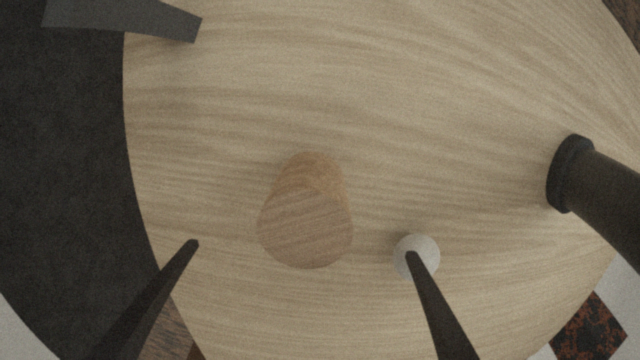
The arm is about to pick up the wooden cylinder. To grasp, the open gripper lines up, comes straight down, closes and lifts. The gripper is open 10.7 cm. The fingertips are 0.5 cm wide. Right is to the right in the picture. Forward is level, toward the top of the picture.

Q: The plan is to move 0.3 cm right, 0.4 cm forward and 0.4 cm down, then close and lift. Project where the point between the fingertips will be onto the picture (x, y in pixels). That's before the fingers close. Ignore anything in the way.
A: [304, 241]

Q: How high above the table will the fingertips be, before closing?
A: 6.9 cm

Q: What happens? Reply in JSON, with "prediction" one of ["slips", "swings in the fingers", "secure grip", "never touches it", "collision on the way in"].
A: {"prediction": "never touches it"}
